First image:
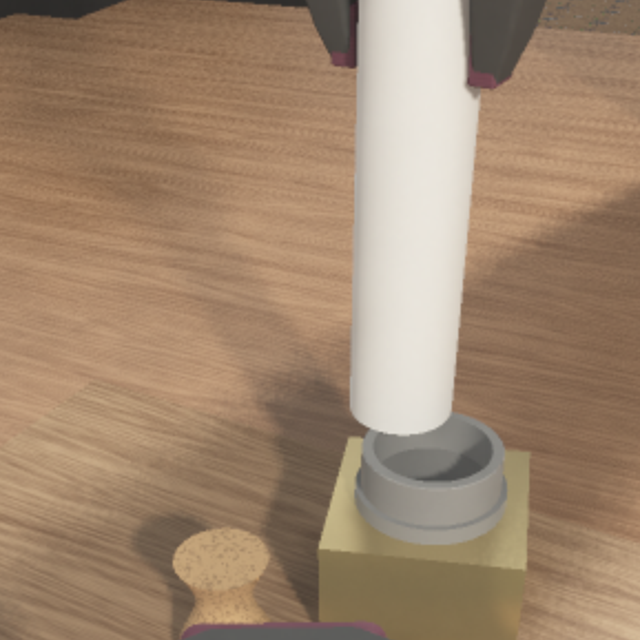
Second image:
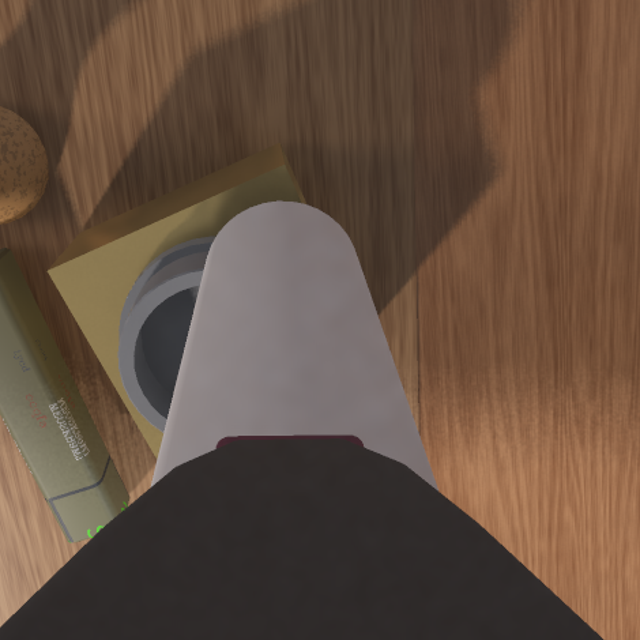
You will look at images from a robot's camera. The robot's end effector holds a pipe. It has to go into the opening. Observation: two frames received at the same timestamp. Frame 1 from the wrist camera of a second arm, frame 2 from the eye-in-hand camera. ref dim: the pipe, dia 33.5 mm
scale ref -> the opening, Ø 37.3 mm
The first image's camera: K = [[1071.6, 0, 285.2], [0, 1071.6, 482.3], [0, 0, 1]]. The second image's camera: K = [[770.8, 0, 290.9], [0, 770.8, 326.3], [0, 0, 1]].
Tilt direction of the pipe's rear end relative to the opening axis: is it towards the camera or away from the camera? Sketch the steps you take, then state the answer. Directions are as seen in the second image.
If it were straight, the pipe would be seen about 18° from end-on
It's seen about 19° from end-on
Its rear end leans 19 - 18 = 1° away from the camera, so its tip points towards the camera
Final answer: Away
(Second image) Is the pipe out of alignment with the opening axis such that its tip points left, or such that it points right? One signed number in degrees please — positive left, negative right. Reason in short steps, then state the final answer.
Tip at [282, 277]
50 mm back along its center line: [287, 381]
If it were straight, that would be at [292, 373]
The difference has a component of 5.0 px left
At about 6.39 px/mm, that's 5.0 / 6.39 = 0.8 mm
Its rear end leans asin(0.8 / 50) = 1° that way, so its tip points right
Final answer: -1
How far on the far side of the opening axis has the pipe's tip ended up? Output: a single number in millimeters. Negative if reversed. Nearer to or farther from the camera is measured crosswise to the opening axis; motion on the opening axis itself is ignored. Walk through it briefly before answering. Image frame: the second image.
The second image: tip at [282, 277], opening at [217, 362]
The first image: tip at [400, 405], opening at [432, 447]
Let g be the gap along the axis, d the offset away from the second image's camera, and s the offset to the right in the second image
s ≈ 14.0 mm
In the second image it looks -19.9 mm out along the axis: 0.41 g + 0.91 d - 0.09 s = -19.9
In the first image it looks 13.1 mm out along the axis: 0.83 g - 0.27 d + 0.49 s = 13.1
Solving: g = 0.7 mm, d = -20.8 mm
Final answer: -20.8
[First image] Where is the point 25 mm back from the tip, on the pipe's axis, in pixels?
[404, 339]
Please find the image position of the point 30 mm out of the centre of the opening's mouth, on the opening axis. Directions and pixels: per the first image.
[437, 363]
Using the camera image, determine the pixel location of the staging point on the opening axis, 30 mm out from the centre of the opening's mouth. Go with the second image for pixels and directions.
[209, 426]
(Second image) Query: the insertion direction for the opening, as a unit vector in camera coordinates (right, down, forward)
[-0.04, -0.36, 0.93]
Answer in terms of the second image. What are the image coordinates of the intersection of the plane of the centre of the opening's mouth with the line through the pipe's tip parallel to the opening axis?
[282, 276]
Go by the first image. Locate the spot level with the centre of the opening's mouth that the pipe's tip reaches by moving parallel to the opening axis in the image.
[400, 407]
